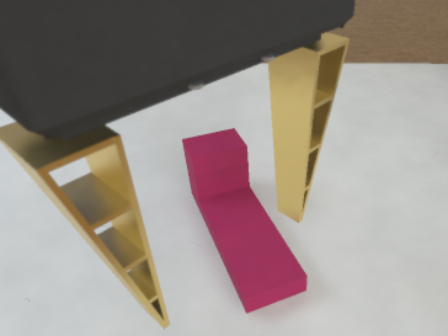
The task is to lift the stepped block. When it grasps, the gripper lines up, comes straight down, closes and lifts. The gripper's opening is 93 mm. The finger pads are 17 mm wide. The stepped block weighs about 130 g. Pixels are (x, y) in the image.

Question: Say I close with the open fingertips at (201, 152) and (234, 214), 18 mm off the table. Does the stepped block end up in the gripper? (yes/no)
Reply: yes
